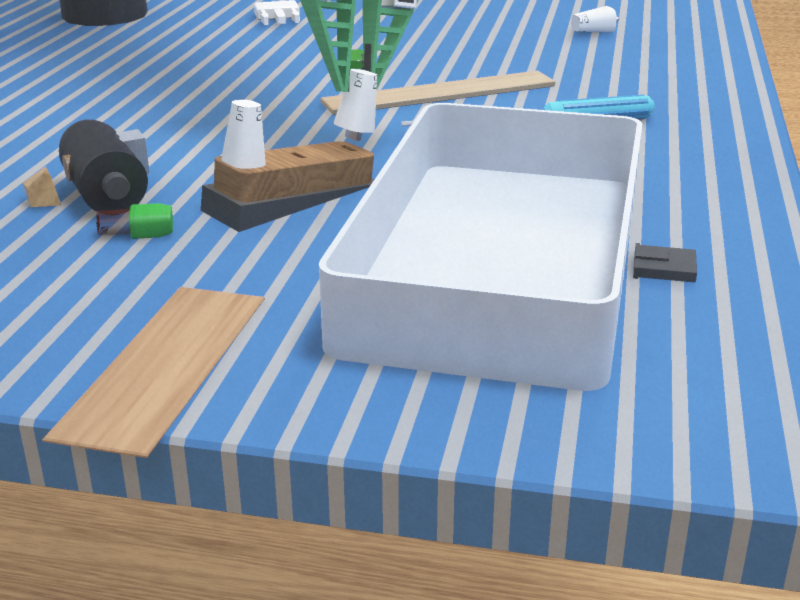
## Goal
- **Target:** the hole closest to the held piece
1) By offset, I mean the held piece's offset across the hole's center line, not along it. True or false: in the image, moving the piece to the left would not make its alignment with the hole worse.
True

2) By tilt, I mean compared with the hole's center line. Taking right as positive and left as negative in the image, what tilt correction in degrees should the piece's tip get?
5°
